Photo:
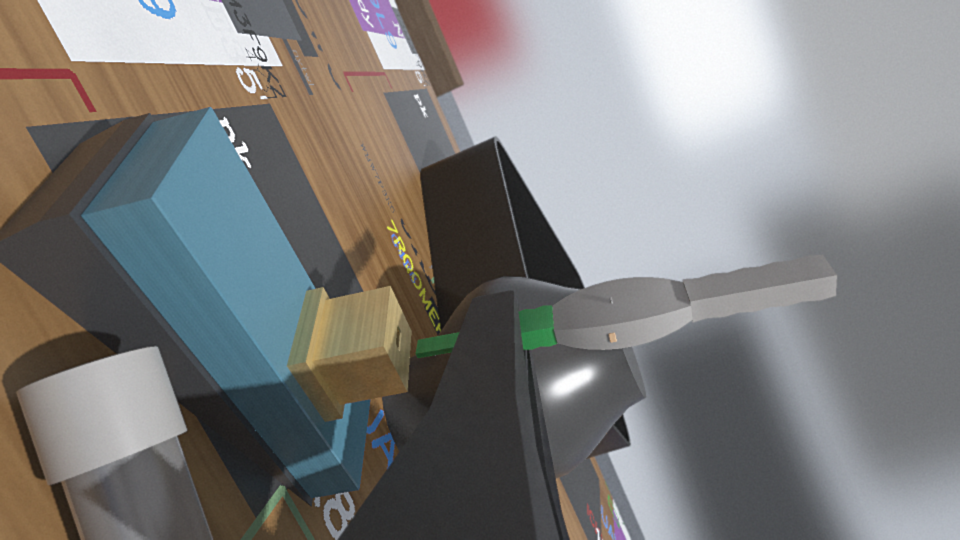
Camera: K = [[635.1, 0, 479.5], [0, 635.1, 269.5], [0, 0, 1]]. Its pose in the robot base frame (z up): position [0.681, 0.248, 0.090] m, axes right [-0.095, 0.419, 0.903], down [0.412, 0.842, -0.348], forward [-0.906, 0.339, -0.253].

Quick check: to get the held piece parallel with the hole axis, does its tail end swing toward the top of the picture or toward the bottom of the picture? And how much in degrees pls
Up, 1°
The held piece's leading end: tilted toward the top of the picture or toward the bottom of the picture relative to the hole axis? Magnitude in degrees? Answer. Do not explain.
Up, 1°
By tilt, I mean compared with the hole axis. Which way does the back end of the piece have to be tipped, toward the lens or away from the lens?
Away from the lens
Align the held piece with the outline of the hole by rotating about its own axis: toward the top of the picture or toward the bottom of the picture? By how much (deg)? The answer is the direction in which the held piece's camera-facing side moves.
Down, 5°
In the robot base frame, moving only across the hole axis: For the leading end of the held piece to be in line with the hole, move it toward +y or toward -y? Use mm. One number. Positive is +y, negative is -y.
-6.1
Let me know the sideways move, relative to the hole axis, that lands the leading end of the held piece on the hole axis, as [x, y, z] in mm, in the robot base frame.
[5.3, -6.1, 1.4]
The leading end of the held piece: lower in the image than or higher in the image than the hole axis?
Lower
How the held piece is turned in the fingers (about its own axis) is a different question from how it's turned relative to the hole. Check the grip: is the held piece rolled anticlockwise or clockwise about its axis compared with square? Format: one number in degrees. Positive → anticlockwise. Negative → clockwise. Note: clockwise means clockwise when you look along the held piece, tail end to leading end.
-5
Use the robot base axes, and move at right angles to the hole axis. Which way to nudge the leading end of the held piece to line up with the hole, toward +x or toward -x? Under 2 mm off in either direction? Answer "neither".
+x
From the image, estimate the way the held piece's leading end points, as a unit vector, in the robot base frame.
[-0.01, -0.17, -0.98]
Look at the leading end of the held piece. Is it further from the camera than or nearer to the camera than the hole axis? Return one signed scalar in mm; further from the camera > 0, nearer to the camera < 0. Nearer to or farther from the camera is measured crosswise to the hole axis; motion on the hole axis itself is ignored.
7.6
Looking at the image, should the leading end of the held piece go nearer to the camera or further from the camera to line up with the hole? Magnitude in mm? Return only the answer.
Nearer, 7.6 mm
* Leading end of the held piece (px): (417, 348)
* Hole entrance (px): (398, 338)
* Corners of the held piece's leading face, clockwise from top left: (417, 339), (420, 344), (417, 358), (415, 353)
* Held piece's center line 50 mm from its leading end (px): (649, 307)
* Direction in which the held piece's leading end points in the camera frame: [-0.96, 0.19, 0.20]
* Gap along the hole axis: 1.6 mm
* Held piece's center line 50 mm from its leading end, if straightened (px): (647, 302)
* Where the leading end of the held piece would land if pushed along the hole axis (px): (410, 350)
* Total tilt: 4°
